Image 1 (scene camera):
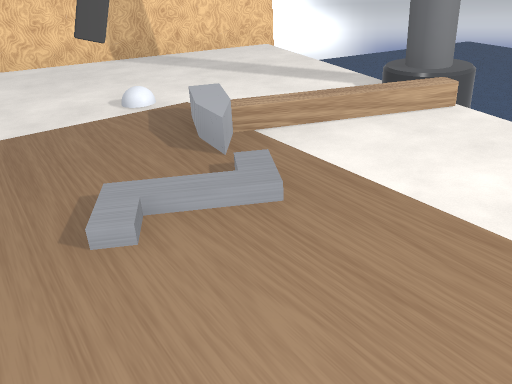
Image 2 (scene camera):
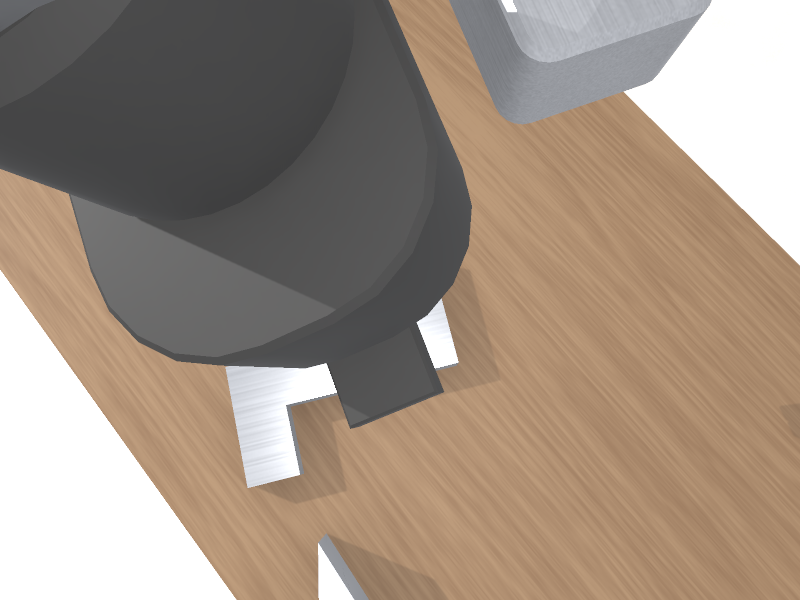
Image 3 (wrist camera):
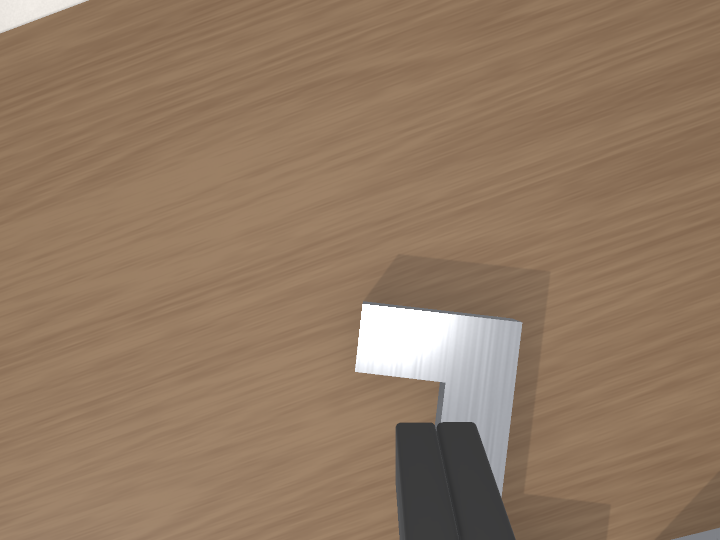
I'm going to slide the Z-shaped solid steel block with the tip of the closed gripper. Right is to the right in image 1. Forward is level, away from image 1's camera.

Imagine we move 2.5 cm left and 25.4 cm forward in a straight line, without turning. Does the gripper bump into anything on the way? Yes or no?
No
